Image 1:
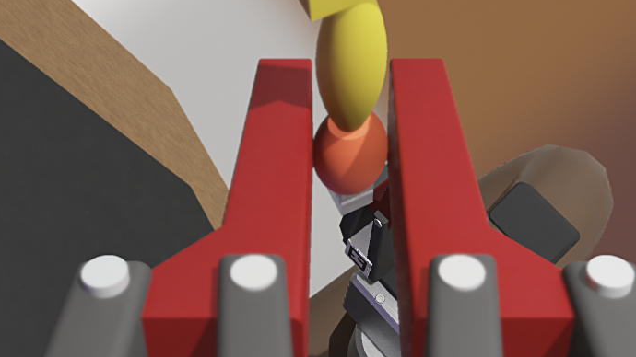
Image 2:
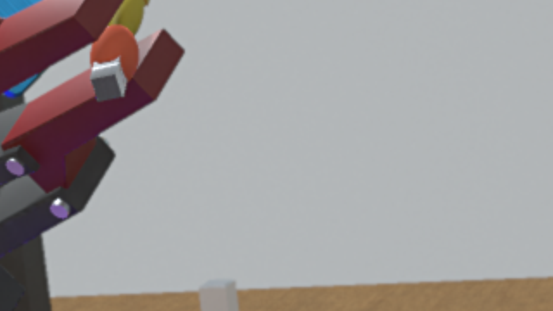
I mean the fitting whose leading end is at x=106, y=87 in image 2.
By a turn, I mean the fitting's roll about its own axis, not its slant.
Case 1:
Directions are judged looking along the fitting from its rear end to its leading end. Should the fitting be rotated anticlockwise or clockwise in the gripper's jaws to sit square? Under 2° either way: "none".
clockwise
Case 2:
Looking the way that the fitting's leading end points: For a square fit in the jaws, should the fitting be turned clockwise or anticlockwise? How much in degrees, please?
clockwise, 26°
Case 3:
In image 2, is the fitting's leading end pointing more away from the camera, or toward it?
toward
